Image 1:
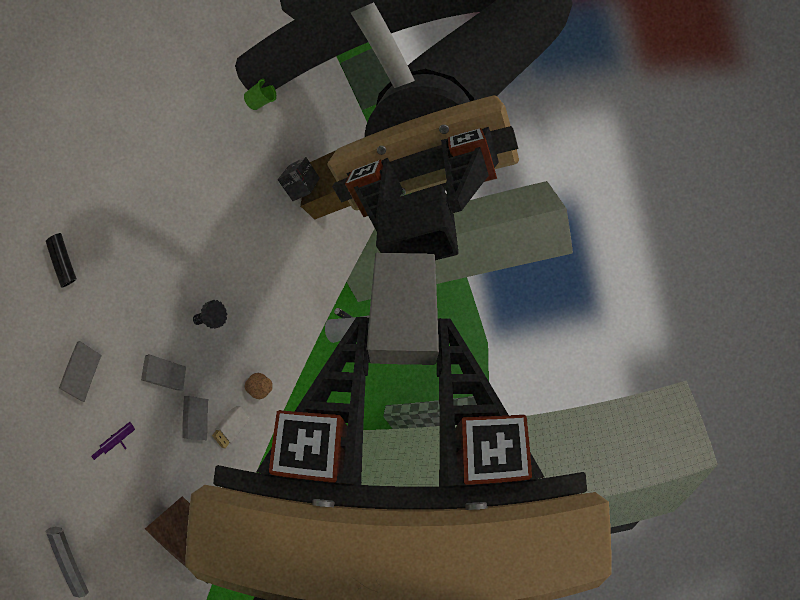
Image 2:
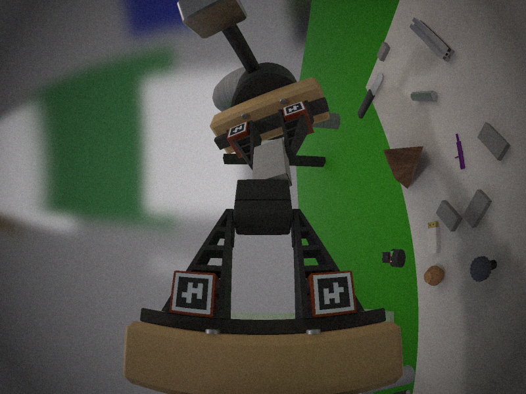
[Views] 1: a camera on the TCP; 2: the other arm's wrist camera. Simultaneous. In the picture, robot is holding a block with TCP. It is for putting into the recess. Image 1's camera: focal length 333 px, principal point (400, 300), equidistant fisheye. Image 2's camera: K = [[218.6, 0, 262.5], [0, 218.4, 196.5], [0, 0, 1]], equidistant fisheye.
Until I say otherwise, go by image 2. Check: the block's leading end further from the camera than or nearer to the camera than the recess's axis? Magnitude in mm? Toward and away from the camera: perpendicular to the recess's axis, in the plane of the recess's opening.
Further, 0.2 mm

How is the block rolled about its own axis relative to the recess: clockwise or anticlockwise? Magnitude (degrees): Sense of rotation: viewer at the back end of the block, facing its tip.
Clockwise, 23 deg

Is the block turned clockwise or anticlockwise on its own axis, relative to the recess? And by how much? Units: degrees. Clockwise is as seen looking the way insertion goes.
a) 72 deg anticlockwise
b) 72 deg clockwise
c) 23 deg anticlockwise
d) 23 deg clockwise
d

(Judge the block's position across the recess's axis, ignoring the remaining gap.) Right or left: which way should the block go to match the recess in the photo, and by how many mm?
Left, 5.0 mm

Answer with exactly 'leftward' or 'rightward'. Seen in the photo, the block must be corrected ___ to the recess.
leftward
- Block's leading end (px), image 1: (404, 262)
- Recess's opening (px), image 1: (417, 250)
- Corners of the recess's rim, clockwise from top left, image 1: (380, 246), (443, 229), (454, 253), (395, 268)
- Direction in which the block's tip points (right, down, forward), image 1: [0.03, -0.83, 0.55]
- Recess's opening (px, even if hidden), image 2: (263, 190)
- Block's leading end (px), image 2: (272, 184)
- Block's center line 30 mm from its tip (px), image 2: (270, 153)
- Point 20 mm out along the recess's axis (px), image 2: (263, 167)
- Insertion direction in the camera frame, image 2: [0.00, 0.72, -0.69]
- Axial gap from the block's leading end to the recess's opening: 4.4 mm
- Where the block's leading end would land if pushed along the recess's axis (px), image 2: (272, 190)
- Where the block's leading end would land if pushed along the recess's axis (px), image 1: (404, 253)

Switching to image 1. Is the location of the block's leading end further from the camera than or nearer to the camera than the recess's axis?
Further
